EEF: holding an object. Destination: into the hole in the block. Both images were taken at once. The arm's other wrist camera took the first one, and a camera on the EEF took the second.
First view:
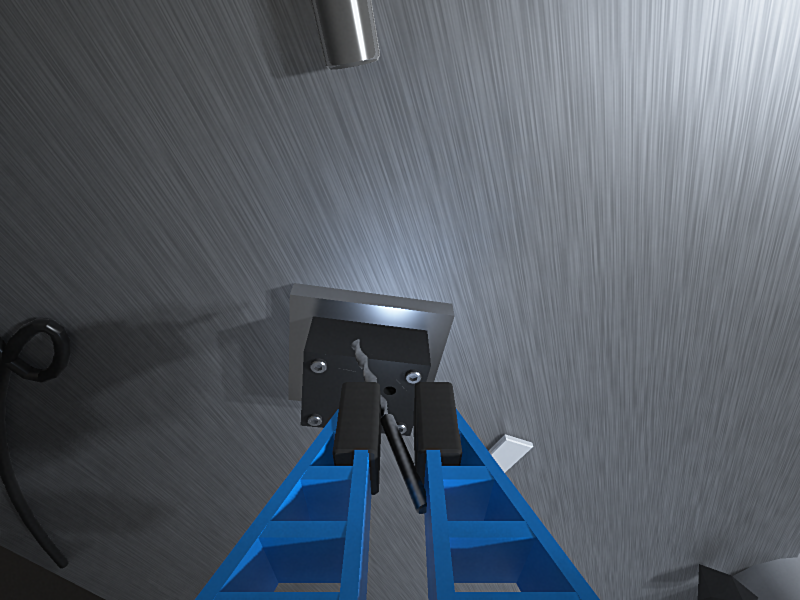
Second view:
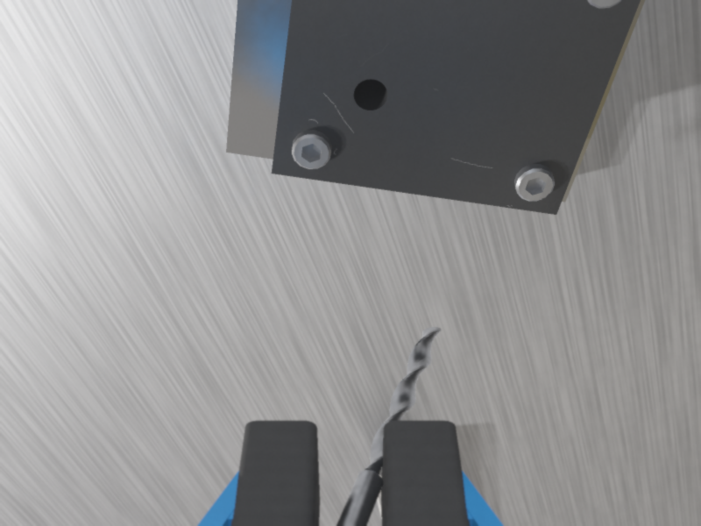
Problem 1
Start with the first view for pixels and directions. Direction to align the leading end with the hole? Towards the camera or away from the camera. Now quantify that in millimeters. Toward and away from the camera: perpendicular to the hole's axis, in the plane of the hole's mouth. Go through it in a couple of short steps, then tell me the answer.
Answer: The first view: leading end at (355, 342), hole at (389, 390)
The second view: leading end at (431, 331), hole at (370, 95)
Let g be the gap along the axis, d the offset away from the first view's camera, and s the offset to the right in the first view
s ≈ -12.4 mm
In the first view it looks -14.1 mm out along the axis: 0.74 g + 0.67 d + 0.04 s = -14.1
In the second view it looks 36.5 mm out along the axis: 0.42 g - 0.9 d - 0.11 s = 36.5
Solving: g = 11.9 mm, d = -33.5 mm
=> 33.5 mm away

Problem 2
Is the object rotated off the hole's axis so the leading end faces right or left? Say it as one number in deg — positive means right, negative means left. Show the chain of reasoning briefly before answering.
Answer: Leading end at (355, 342)
50 mm back along its center line: (417, 493)
If it were straight, that would be at (336, 507)
The difference has a component of 81.1 px right
At about 4.86 px/mm, that's 81.1 / 4.86 = 16.7 mm
Its back end leans asin(16.7 / 50) = 20° that way, so its leading end points left
=> -20

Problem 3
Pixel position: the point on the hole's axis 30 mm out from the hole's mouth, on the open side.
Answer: (388, 463)

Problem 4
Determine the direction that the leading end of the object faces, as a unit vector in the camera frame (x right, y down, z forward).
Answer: [-0.34, -0.55, 0.76]

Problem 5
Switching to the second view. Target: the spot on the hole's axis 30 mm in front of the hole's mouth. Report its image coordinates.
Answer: (374, 211)

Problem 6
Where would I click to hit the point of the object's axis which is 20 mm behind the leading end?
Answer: (393, 423)

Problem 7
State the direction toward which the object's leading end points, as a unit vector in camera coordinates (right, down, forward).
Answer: [0.34, -0.57, 0.75]

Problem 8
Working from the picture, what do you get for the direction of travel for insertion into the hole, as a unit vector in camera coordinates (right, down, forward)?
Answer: [0.01, -0.61, 0.80]

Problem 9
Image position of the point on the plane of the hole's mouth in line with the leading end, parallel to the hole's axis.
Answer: (426, 284)

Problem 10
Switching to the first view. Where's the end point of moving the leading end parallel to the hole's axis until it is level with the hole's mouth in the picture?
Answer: (358, 318)

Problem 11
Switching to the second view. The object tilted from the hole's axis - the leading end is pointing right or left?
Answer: Right

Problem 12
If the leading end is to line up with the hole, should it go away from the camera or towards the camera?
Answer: Towards

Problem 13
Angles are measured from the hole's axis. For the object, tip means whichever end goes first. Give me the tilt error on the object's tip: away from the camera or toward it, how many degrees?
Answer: Away from the camera, 2°

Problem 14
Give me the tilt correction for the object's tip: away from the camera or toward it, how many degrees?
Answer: Toward the camera, 2°
